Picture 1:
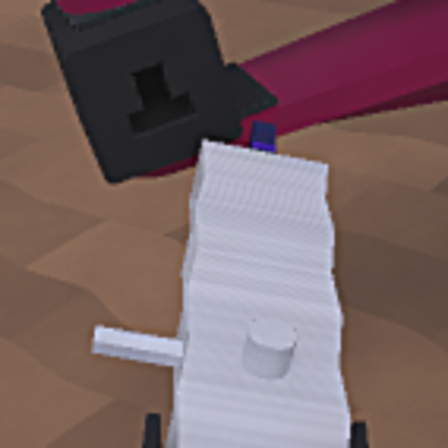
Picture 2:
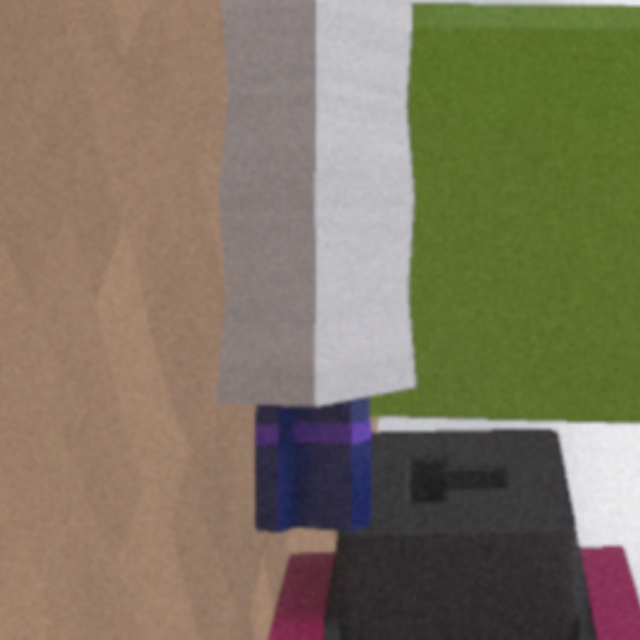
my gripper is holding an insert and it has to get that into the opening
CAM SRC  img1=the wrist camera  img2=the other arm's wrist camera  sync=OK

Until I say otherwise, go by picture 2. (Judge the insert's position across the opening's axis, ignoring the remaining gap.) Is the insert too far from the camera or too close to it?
Too close to the camera, by 10 mm.
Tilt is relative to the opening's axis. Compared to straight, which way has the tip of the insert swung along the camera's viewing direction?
Toward the camera
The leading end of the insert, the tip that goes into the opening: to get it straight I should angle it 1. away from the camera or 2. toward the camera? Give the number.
1
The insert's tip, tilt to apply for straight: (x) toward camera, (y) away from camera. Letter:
y
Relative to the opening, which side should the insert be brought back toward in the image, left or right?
Right
